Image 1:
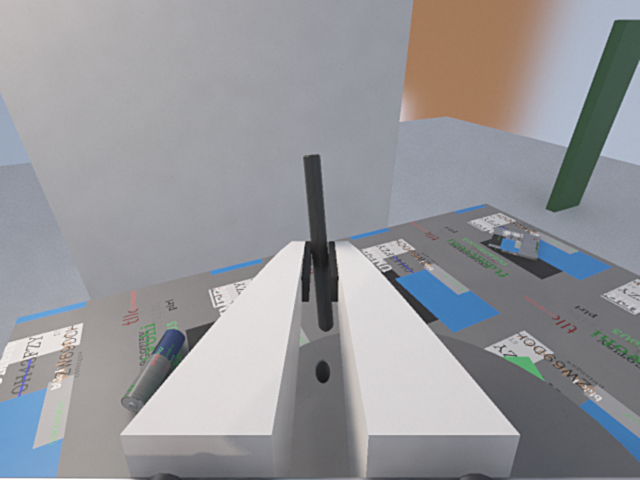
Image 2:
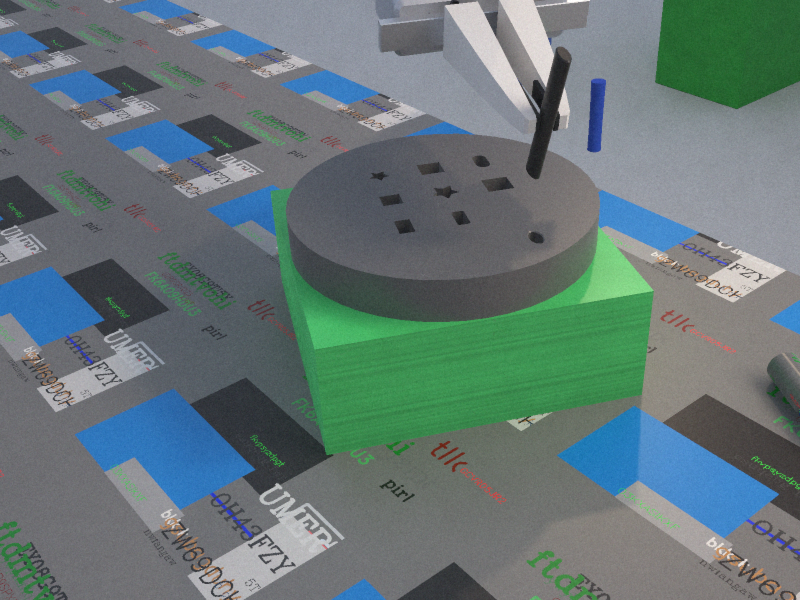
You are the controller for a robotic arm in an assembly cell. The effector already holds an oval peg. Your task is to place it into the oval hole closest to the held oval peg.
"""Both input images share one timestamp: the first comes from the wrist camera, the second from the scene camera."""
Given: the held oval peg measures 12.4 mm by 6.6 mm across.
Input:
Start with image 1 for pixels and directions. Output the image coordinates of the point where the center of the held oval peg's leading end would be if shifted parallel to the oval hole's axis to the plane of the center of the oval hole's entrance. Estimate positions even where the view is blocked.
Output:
(325, 379)

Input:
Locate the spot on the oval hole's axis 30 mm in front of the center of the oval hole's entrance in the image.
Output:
(323, 325)

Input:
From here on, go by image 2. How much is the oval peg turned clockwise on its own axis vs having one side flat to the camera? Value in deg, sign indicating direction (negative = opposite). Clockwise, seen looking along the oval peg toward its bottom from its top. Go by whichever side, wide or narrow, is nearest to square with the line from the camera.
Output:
-28

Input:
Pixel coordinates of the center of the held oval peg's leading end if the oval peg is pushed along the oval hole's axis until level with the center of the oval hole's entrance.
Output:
(530, 232)

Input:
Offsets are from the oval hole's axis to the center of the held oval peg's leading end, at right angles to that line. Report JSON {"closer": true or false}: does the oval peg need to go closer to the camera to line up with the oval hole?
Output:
{"closer": true}

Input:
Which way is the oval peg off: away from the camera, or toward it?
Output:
away

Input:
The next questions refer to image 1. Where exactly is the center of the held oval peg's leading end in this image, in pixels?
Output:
(326, 325)

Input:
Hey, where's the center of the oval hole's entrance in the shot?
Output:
(323, 371)

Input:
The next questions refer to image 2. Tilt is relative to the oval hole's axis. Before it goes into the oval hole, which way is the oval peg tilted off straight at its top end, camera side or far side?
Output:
Camera side

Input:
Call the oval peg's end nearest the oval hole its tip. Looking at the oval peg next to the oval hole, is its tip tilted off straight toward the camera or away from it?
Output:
Its tip is tilted off away from the camera.

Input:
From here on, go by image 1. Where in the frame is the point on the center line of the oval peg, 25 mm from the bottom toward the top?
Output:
(321, 268)

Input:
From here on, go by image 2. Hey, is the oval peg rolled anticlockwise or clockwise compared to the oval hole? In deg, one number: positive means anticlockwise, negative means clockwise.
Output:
0

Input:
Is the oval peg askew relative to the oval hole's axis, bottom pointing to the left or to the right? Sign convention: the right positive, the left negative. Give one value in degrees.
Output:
-10

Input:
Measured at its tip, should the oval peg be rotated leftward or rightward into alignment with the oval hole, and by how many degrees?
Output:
Rightward, 10°

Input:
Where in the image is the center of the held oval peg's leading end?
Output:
(532, 171)

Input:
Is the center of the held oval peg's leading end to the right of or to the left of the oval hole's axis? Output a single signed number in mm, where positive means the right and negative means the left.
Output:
-2.7

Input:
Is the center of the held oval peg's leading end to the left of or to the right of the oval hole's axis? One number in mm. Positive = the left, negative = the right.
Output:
2.7

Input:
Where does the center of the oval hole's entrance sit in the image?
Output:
(535, 237)

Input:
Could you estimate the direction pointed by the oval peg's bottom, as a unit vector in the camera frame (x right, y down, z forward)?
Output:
[-0.10, 0.67, 0.74]

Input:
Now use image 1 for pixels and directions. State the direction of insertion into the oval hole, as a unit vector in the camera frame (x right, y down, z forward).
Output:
[0.00, 0.86, 0.51]
